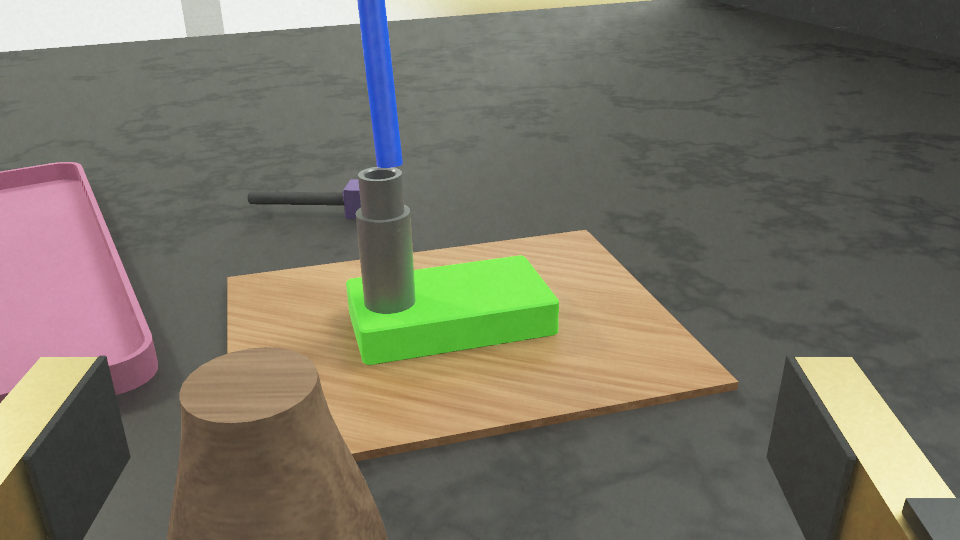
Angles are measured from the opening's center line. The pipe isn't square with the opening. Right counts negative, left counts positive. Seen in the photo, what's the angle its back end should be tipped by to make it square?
-2°

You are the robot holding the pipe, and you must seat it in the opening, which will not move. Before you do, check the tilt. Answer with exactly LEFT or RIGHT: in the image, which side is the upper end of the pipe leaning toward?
LEFT

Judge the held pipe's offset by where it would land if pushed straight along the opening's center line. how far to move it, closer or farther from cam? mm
farther, 11.6 mm

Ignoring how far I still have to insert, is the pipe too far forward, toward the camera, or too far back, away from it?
It's too far forward.

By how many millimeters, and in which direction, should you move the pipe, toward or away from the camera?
11.6 mm away from the camera

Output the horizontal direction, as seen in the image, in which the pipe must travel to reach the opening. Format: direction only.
left

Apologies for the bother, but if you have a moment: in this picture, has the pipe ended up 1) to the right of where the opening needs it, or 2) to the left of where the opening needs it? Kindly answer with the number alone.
1

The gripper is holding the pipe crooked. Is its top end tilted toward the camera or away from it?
away
